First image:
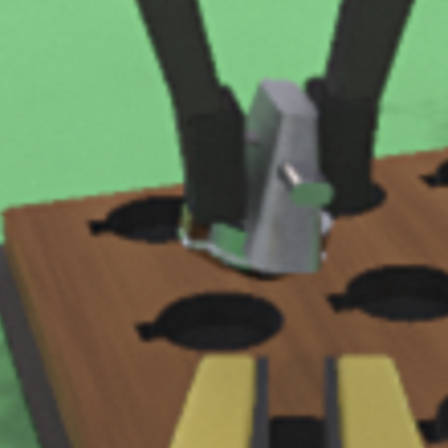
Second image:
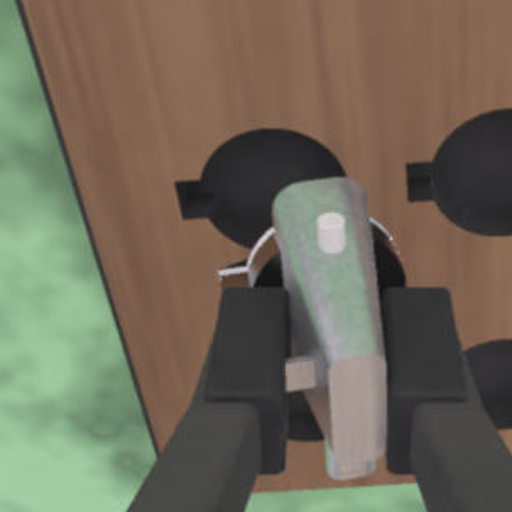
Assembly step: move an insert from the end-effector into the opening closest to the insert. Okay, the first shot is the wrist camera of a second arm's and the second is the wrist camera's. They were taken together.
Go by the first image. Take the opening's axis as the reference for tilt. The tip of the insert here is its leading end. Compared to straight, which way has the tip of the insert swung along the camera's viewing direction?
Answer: Toward the camera
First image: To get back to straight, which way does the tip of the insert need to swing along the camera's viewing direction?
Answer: Away from the camera
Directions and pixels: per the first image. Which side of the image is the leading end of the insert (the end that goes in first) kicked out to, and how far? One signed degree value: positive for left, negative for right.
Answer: 9.7°
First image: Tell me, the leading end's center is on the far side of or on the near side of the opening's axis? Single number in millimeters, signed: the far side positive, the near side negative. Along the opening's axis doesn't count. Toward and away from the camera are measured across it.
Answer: -1.6
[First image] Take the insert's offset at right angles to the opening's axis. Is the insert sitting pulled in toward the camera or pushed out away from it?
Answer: Pulled in toward the camera, 1.6 mm.
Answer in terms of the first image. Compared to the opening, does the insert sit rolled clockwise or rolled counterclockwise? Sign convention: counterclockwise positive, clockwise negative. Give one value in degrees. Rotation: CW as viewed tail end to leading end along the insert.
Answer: -2.7
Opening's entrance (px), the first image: (219, 320)
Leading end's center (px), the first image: (259, 267)
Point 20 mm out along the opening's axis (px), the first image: (216, 214)
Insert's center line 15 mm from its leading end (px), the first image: (273, 184)
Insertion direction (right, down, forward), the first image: [0.04, 0.85, 0.52]
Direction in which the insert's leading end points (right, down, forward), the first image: [-0.13, 0.86, 0.49]
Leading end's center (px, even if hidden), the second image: (317, 252)
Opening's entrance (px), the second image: (274, 193)
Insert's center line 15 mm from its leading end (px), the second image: (336, 322)
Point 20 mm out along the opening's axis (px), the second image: (265, 279)
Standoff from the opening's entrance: 10.7 mm
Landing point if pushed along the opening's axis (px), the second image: (318, 208)
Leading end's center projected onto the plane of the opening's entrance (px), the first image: (260, 324)
